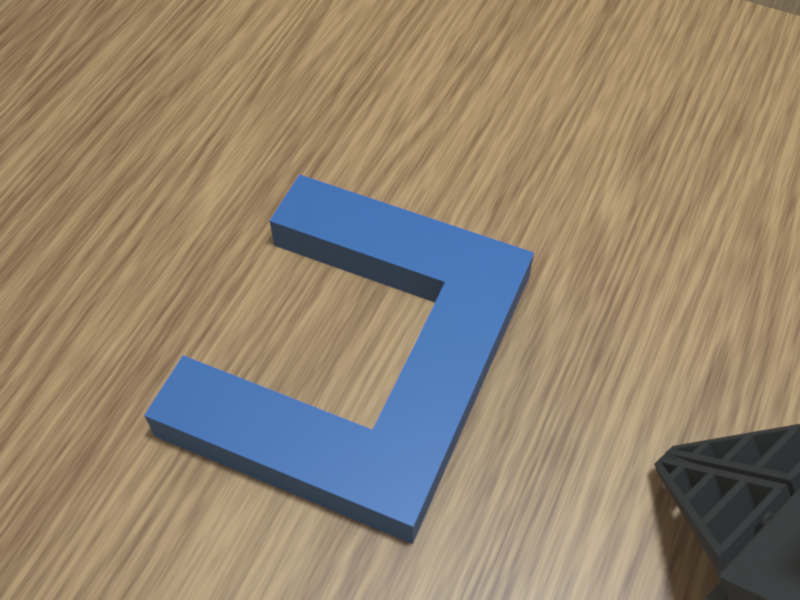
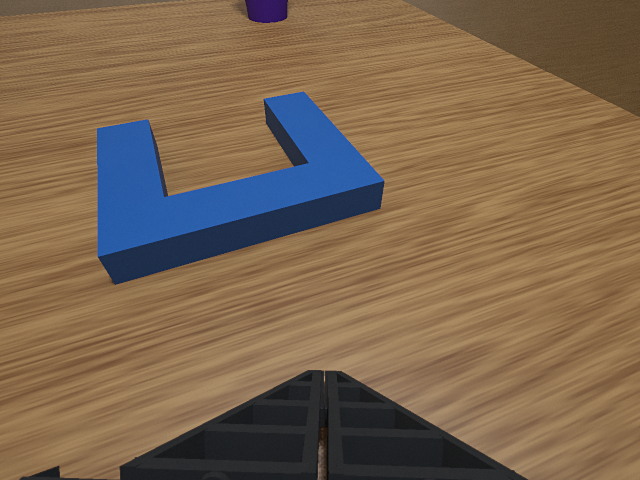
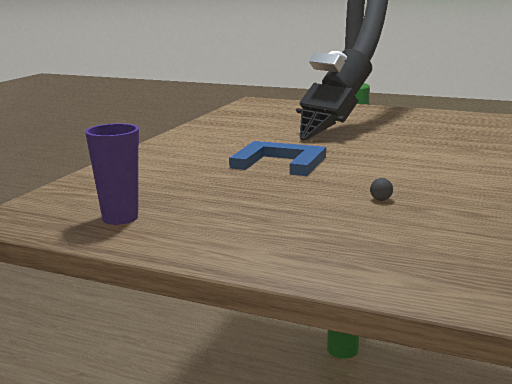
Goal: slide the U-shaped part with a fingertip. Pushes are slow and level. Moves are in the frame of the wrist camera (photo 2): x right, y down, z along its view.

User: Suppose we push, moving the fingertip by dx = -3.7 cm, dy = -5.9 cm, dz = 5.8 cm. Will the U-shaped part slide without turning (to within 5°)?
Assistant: Yes
